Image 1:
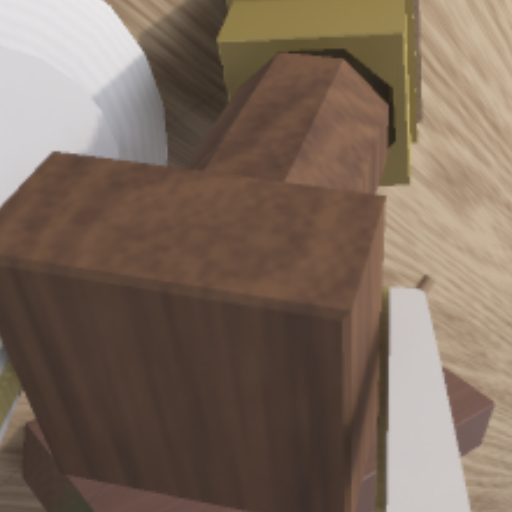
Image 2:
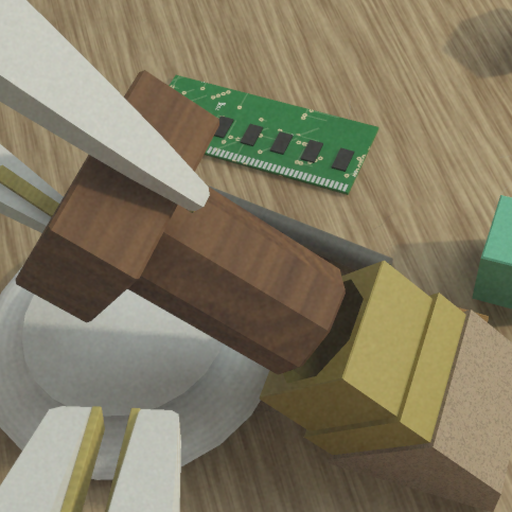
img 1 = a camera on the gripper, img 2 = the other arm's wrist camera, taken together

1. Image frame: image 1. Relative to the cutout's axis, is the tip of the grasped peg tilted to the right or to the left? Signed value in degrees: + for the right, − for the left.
9
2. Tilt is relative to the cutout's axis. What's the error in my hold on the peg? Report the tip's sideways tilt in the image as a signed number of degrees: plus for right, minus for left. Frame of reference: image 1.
9°
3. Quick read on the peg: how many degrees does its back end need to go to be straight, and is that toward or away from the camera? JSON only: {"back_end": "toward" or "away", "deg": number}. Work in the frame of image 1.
{"back_end": "toward", "deg": 2}
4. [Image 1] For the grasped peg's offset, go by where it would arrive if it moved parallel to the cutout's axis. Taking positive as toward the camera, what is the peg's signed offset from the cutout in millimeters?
+0.8 mm
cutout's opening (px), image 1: (319, 118)
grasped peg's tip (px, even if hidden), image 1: (314, 121)
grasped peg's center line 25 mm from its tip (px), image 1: (285, 182)
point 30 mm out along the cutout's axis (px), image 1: (307, 193)
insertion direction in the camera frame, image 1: [0.04, -0.63, 0.78]
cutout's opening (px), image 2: (319, 330)
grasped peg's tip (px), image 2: (311, 323)
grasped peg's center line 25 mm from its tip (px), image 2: (245, 284)
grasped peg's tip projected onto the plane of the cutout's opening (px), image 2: (318, 328)
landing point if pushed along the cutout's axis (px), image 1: (316, 114)
